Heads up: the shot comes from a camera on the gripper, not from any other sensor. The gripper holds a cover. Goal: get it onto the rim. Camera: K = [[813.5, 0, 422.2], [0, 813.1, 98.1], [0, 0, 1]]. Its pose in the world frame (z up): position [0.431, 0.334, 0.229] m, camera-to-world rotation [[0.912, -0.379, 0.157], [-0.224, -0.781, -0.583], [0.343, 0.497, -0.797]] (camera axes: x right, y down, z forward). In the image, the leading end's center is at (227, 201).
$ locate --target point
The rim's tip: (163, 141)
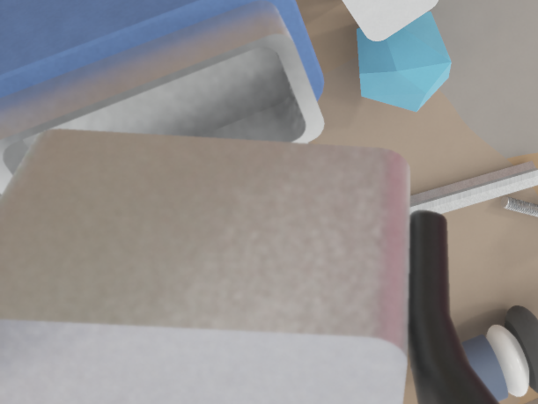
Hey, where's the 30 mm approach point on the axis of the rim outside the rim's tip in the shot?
(184, 265)
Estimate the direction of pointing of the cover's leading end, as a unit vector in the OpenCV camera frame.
[0.00, -0.61, 0.80]
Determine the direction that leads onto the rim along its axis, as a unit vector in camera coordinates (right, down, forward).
[-0.34, -0.50, 0.80]
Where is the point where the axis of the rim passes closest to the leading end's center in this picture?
(174, 205)
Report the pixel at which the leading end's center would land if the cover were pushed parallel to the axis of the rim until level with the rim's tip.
(211, 139)
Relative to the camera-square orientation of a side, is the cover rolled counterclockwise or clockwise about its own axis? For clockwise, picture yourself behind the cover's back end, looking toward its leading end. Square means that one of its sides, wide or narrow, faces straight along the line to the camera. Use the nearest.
counterclockwise
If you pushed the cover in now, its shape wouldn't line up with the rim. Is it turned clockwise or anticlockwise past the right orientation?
It's turned clockwise past it.
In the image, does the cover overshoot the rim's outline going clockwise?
Yes.
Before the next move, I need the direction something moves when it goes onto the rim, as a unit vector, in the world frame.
[0.00, 0.00, -1.00]
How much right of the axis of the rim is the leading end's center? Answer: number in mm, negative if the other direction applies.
7.4
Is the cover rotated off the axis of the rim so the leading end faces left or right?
right
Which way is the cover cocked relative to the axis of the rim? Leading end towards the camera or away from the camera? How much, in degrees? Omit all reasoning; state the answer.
5.2° towards
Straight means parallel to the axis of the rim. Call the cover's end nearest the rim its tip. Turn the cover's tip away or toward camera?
away
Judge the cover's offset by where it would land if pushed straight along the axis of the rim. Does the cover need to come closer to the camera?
Yes.
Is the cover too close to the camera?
No.
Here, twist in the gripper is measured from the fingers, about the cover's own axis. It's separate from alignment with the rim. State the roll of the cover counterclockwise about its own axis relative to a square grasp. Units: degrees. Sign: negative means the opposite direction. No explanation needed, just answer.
-4.5
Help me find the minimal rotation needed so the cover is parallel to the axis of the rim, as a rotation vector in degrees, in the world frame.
[0, 21, 0]
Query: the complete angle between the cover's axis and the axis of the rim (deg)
20.7
